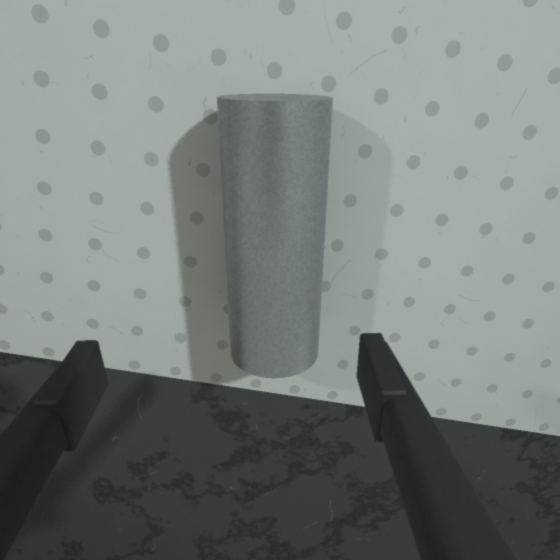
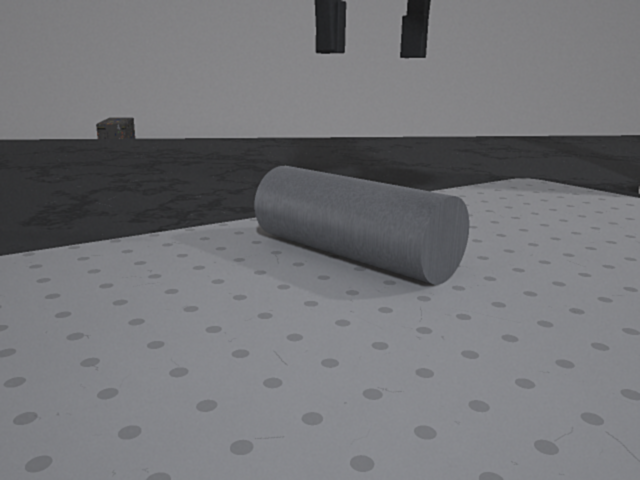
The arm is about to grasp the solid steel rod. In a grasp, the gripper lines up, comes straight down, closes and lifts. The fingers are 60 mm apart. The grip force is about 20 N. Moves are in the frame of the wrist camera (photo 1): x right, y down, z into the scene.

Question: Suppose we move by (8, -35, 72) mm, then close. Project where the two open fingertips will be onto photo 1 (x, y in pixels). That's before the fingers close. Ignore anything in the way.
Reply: (196, 241) and (344, 238)

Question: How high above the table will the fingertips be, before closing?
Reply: 18 mm

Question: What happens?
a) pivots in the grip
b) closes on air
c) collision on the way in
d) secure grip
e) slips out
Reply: d

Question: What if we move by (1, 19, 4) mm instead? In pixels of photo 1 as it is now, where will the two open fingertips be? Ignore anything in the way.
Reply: (115, 435) and (357, 427)

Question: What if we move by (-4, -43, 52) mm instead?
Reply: (152, 213) and (320, 209)

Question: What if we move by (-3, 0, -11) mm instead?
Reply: (67, 372) and (351, 364)

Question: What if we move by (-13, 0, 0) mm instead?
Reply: (51, 362) and (305, 355)

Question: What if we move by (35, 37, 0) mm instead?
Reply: (254, 517) and (506, 509)

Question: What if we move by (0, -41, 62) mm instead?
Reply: (170, 222) and (328, 219)
